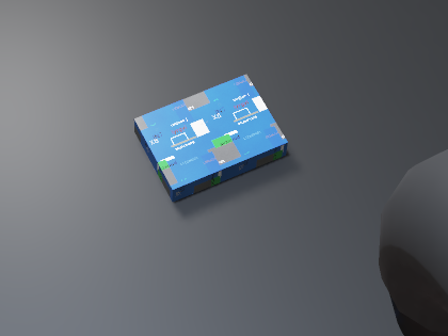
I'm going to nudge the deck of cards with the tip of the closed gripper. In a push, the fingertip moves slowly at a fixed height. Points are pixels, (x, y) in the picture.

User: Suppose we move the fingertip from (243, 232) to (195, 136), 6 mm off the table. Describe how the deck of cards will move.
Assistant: It slides, and turns clockwise by about 20° (seen from above).
